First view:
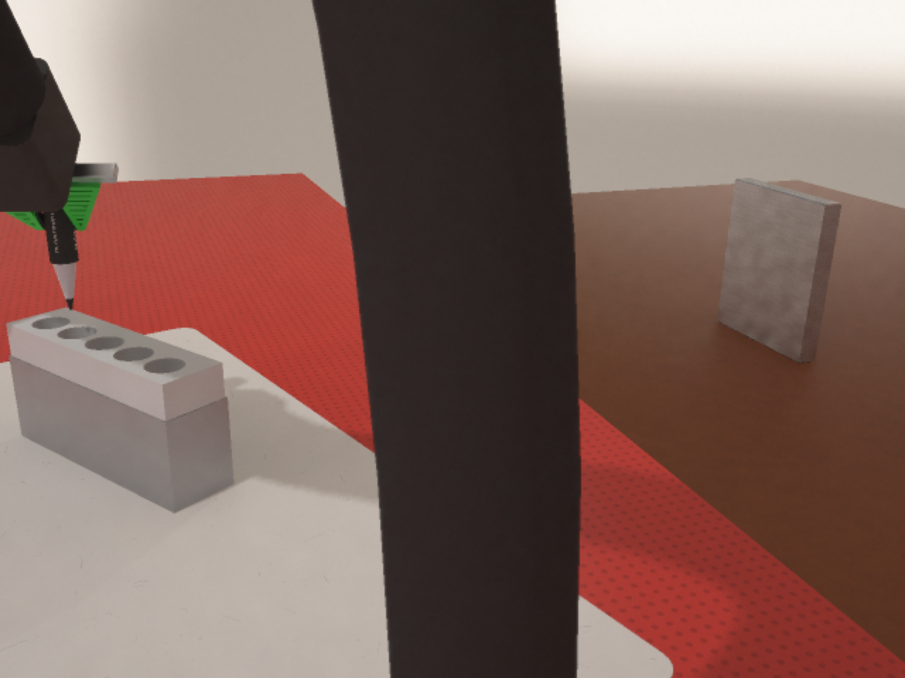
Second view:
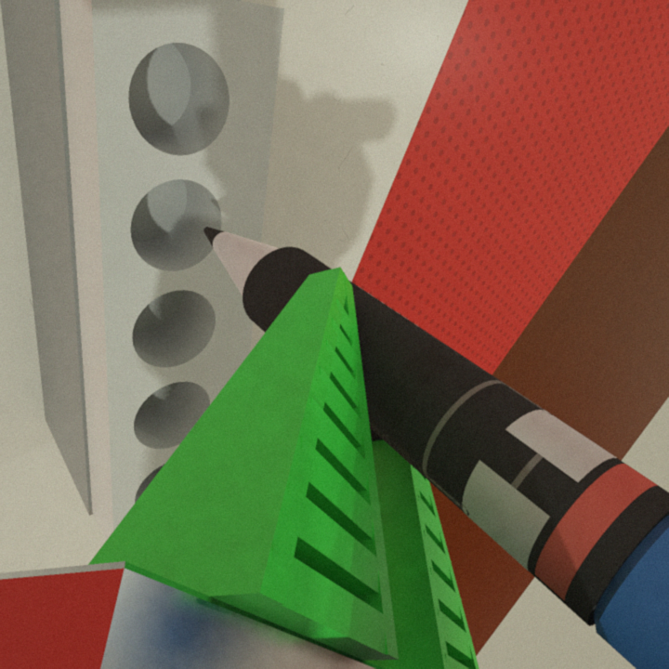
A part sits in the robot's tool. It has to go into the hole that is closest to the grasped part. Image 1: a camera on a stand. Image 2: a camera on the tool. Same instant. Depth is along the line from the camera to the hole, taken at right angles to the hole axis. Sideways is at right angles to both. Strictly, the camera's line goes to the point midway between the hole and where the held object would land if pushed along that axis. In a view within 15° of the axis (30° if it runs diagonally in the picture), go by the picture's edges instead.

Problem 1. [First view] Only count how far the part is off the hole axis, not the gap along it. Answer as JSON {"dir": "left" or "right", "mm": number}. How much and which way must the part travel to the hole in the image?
{"dir": "right", "mm": 2}
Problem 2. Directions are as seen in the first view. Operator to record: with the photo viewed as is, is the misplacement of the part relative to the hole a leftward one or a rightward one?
Leftward
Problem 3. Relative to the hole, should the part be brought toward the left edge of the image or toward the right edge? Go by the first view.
It should be brought toward the right edge.
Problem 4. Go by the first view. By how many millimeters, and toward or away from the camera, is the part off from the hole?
4 mm away from the camera.
